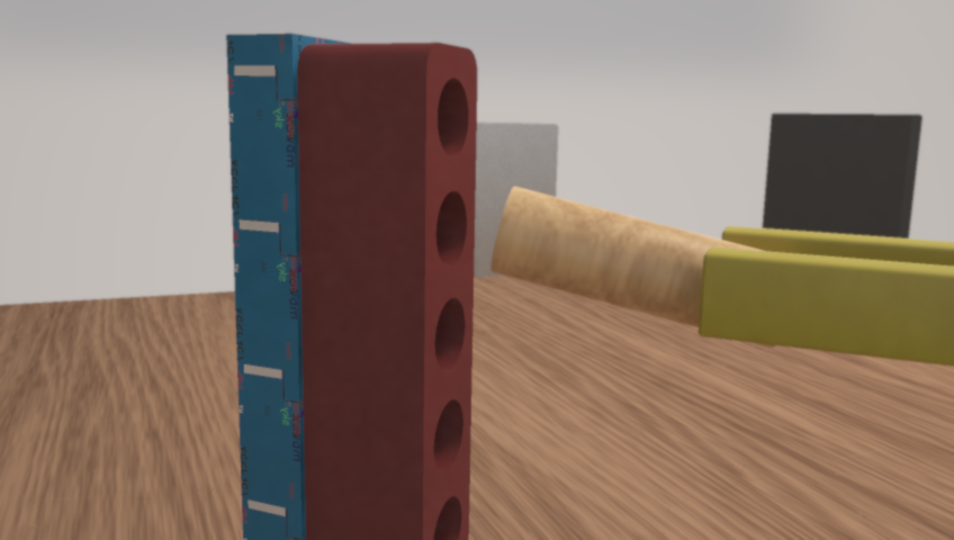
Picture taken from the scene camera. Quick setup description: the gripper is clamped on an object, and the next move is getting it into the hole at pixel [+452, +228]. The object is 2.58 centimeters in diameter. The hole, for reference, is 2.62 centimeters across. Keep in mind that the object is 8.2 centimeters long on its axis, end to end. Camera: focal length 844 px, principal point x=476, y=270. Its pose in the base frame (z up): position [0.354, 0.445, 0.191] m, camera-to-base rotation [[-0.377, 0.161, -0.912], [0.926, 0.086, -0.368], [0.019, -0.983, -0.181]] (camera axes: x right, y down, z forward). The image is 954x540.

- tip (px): x=503, y=229
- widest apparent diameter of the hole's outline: 76 px
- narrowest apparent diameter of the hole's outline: 30 px
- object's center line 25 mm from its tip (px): x=586, y=251
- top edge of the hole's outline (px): x=454, y=190
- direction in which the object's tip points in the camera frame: [-0.96, -0.26, 0.12]
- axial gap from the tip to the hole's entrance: 31.5 mm
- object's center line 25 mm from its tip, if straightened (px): x=586, y=235
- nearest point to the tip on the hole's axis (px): x=539, y=235
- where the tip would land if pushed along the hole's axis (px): x=406, y=222
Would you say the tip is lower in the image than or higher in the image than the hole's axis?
higher
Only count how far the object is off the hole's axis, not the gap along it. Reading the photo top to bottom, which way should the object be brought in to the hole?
Toward the bottom
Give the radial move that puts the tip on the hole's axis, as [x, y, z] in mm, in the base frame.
[-34.6, 0.0, -6.1]
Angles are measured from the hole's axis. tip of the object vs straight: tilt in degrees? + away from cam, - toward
-14.0°
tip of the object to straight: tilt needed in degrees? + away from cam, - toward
+14.0°
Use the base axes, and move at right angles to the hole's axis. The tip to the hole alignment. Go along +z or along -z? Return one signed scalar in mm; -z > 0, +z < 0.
6.1
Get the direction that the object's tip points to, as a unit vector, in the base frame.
[0.21, -0.95, 0.22]
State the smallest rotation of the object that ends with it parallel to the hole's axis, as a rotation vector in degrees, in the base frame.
[13, 0, -12]
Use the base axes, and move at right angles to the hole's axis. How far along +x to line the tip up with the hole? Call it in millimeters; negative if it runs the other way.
-34.6
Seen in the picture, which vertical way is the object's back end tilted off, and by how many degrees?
Down, 10.6°
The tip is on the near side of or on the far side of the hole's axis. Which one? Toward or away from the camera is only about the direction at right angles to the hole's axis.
near side
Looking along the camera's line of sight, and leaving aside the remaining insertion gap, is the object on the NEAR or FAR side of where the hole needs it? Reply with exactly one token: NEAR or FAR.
NEAR
